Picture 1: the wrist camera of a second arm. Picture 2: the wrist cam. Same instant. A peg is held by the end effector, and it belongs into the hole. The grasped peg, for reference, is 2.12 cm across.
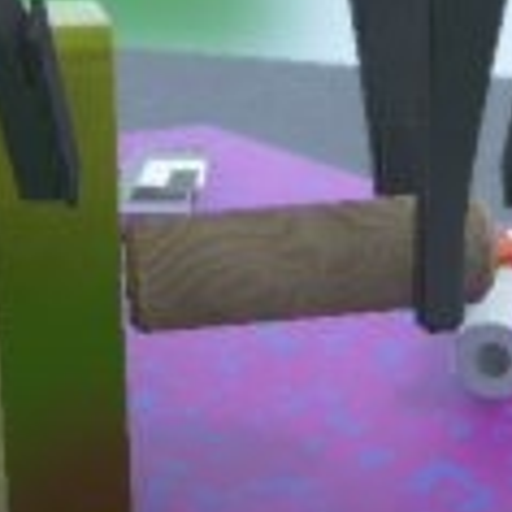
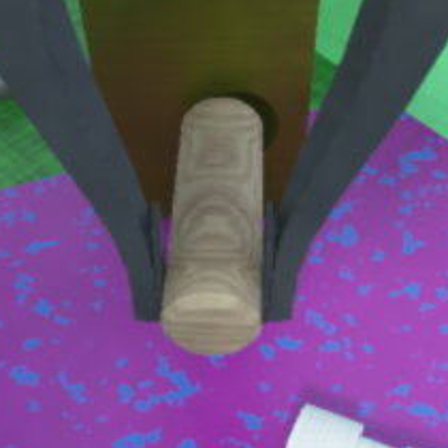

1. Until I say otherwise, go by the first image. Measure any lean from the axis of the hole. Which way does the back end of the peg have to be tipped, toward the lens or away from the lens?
Away from the lens
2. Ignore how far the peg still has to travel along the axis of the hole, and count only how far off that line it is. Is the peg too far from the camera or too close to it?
Too close to the camera, by 4.0 mm.
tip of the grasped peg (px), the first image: x=125, y=276
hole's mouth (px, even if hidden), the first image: x=110, y=282
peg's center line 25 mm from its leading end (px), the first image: x=262, y=264
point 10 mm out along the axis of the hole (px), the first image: x=165, y=279
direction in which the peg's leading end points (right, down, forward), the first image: [-0.99, 0.08, -0.14]
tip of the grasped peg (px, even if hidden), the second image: x=222, y=126
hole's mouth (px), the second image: x=235, y=126
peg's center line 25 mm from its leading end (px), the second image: x=218, y=192
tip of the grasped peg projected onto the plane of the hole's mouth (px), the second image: x=222, y=120
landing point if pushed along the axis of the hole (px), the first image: x=111, y=277
